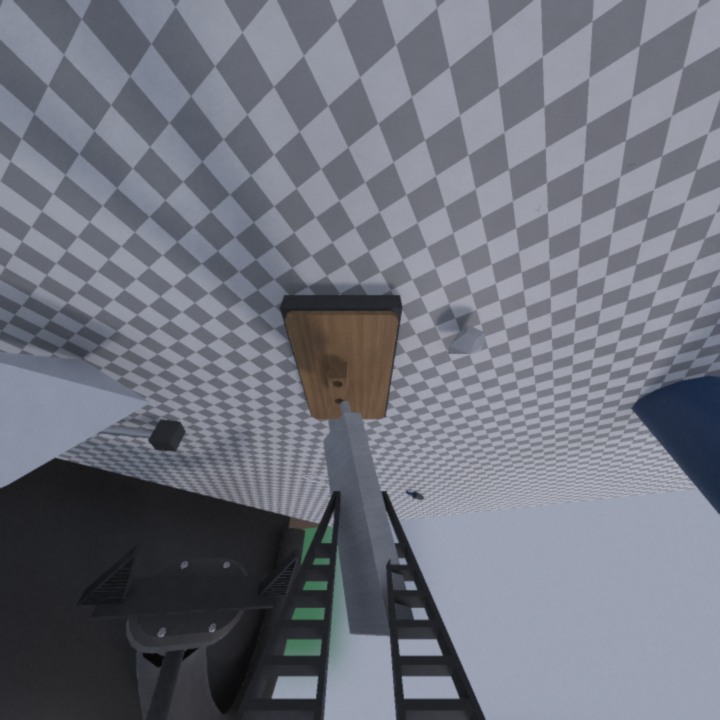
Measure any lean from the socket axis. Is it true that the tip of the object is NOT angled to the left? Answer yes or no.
no

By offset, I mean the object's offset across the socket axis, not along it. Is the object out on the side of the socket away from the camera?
No

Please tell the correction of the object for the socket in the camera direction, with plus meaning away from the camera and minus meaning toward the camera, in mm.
+1.7 mm

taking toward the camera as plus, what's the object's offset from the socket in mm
+1.7 mm

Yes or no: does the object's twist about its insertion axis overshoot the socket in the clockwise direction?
Yes

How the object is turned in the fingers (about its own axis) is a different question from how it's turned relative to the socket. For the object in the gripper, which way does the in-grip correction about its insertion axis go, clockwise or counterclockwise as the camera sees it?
counterclockwise

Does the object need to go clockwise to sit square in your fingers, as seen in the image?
No
